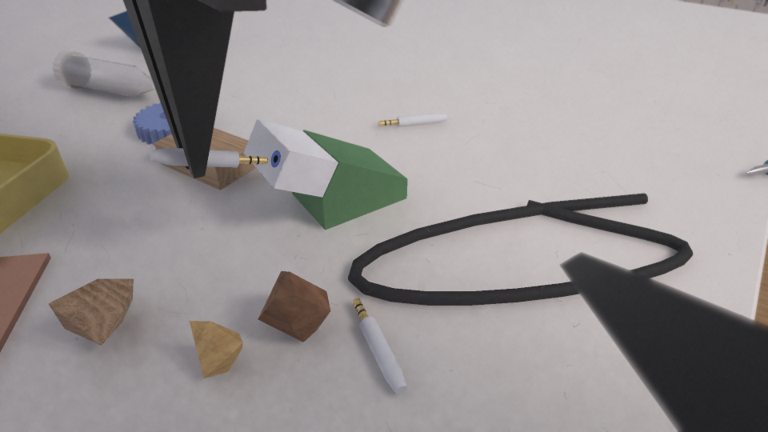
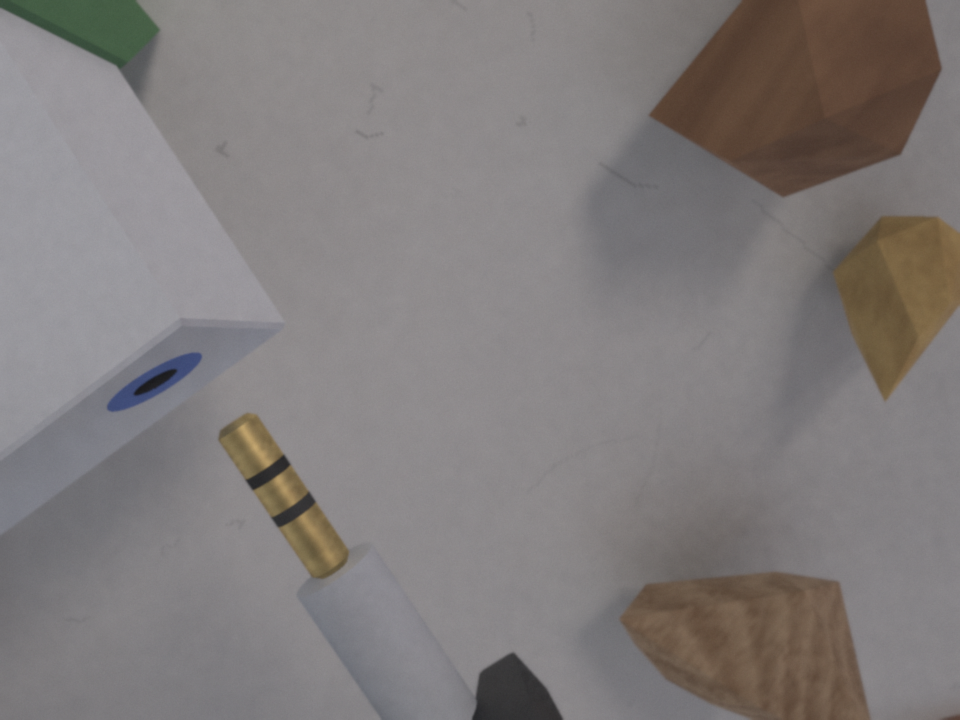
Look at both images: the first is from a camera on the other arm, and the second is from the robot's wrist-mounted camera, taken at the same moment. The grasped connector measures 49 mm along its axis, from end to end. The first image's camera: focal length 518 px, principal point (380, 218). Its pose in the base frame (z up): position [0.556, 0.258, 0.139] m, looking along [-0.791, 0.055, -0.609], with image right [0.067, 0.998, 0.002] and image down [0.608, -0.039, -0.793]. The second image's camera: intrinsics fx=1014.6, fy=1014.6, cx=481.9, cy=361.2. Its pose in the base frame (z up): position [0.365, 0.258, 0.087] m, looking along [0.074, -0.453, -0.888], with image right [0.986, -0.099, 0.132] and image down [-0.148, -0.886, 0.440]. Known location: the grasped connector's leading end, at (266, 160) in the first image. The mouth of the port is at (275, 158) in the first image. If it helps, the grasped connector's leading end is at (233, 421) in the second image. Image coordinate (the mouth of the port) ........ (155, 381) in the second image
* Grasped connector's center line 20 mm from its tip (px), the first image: (223, 158)
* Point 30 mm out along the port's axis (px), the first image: (215, 144)
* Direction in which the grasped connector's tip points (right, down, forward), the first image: [0.82, -0.02, 0.57]
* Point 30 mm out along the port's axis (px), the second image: (368, 713)
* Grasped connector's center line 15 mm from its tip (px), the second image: (341, 579)
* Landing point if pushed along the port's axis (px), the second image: (192, 357)
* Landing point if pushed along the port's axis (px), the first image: (278, 163)

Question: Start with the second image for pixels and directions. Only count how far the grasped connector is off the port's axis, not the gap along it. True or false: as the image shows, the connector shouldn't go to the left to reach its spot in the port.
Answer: False

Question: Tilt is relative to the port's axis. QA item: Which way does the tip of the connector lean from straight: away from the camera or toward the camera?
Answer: The tip leans 12° toward the camera.

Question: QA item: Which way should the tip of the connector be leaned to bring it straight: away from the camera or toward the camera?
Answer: The tip should be leaned 12° away from the camera.

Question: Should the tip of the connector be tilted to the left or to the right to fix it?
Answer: The tip should be tilted to the right.

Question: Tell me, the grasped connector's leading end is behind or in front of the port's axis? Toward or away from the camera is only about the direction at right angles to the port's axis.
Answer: In front

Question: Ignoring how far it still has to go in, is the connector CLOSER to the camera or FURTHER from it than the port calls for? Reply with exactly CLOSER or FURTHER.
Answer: CLOSER
